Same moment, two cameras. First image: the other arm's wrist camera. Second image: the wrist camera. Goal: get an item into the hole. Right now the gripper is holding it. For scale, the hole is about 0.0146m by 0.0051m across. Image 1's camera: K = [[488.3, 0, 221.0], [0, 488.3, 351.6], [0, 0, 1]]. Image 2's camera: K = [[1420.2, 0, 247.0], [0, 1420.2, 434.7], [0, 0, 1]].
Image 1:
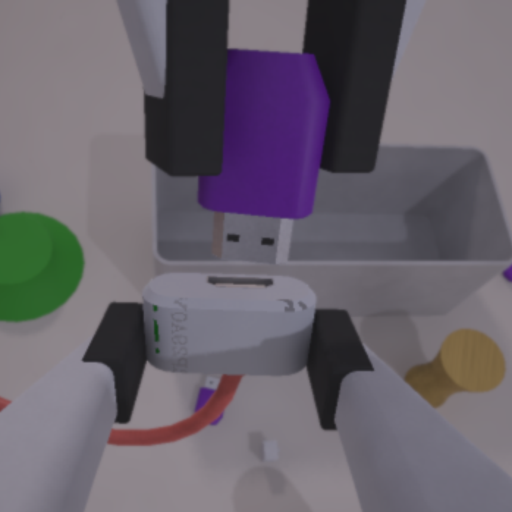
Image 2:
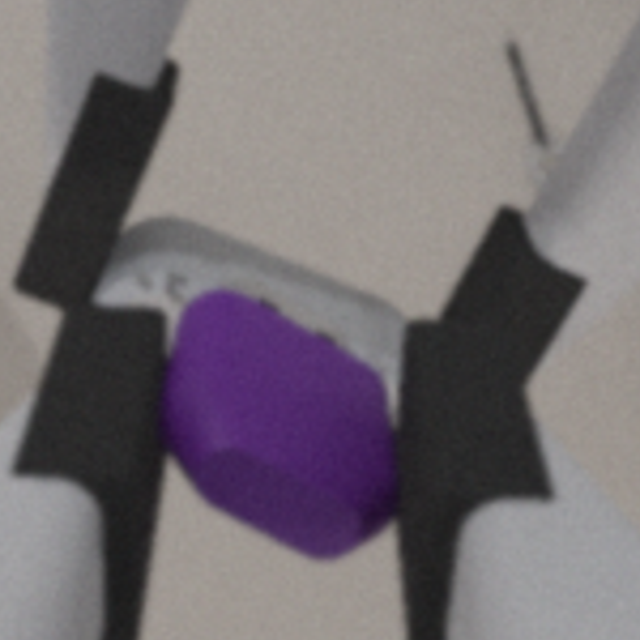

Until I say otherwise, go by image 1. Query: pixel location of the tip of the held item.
(249, 258)
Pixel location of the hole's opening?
(240, 282)
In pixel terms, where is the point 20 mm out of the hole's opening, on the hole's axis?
(245, 191)
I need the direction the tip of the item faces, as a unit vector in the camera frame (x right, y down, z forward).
[-0.06, 0.85, 0.52]
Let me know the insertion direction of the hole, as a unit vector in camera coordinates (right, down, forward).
[-0.03, 0.85, 0.53]
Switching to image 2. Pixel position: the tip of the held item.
(285, 321)
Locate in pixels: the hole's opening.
(230, 401)
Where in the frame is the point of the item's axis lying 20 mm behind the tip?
(281, 423)
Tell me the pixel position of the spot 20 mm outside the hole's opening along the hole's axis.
(227, 501)
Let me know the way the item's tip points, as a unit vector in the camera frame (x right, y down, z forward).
[0.04, -0.48, 0.88]
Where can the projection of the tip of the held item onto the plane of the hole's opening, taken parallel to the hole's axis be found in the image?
(282, 273)
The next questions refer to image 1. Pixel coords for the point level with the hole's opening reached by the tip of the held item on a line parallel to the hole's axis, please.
(245, 314)
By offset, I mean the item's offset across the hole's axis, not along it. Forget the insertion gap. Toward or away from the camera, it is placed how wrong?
Too much toward the camera
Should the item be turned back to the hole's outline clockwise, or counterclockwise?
counterclockwise
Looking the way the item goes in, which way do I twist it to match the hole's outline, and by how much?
Counterclockwise, 7°
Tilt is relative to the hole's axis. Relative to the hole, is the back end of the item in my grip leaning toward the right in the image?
Yes
